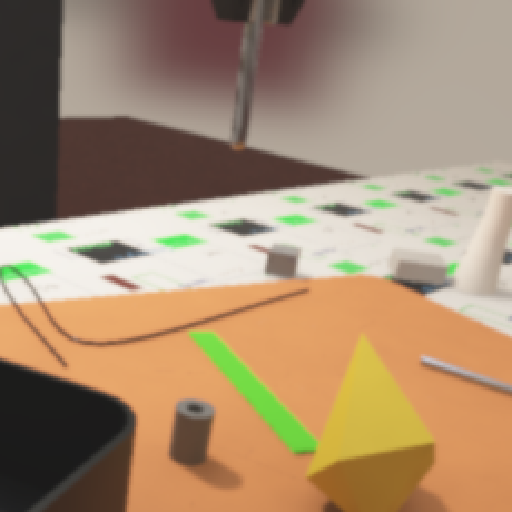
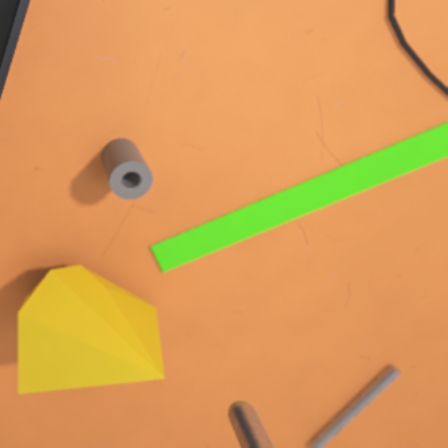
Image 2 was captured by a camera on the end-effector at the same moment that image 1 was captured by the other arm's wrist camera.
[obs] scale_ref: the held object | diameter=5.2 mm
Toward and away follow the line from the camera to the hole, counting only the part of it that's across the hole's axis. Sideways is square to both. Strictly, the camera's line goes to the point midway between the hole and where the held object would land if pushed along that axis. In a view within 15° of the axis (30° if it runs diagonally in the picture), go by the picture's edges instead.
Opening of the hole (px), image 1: [195, 407]
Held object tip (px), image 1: [237, 149]
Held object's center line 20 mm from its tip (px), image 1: [247, 73]
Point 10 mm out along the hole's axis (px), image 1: [199, 384]
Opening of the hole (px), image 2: [131, 180]
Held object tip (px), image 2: [237, 404]
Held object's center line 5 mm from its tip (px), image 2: [249, 429]
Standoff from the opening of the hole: 89.1 mm
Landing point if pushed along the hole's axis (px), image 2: [133, 179]
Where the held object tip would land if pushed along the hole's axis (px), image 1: [194, 406]

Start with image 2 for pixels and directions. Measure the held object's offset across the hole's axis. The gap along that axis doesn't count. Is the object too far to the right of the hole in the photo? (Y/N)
Y

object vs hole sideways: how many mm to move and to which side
0.9 mm, left
